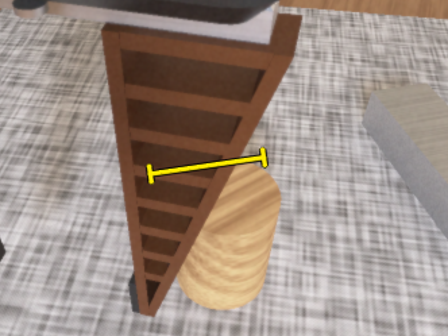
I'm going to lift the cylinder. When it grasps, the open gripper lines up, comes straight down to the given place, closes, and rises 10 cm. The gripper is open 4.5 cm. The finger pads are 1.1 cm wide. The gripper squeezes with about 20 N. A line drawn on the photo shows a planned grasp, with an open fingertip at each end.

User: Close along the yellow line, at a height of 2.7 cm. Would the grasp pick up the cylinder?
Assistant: No
